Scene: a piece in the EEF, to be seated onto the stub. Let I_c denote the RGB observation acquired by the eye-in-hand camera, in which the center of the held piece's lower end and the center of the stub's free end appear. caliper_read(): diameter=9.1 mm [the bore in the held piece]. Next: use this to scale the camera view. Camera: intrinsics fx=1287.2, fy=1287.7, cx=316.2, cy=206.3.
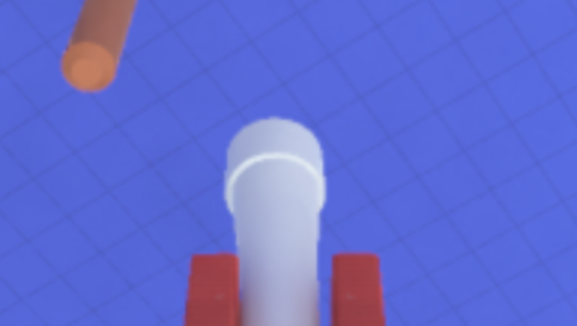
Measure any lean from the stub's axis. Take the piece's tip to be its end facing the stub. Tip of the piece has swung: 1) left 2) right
1
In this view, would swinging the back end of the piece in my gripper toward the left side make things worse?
No
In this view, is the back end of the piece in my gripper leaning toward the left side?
No
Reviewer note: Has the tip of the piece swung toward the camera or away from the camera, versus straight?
The tip has swung 3° toward the camera.
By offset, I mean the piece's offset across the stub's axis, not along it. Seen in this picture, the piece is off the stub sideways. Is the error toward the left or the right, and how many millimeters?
Toward the right, 29.3 mm
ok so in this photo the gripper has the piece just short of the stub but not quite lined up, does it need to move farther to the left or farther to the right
farther to the left
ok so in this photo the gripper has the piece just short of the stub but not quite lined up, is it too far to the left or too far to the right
too far to the right
